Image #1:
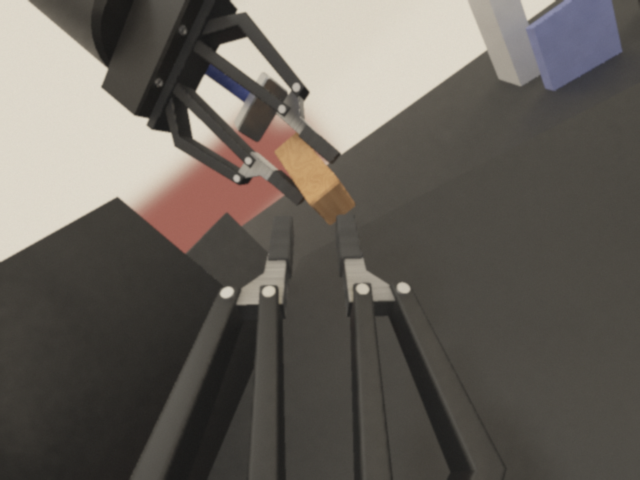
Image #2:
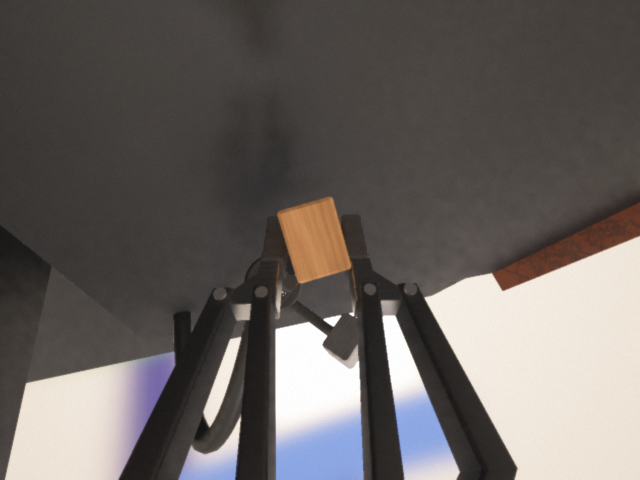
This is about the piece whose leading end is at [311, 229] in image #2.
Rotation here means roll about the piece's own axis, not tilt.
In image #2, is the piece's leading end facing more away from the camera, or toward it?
away
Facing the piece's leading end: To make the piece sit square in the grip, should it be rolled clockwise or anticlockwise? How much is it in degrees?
anticlockwise, 15°
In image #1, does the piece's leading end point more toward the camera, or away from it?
toward
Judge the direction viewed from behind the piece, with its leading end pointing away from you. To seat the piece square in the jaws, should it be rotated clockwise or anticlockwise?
clockwise
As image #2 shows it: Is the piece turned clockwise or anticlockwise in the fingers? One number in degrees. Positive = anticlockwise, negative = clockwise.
15
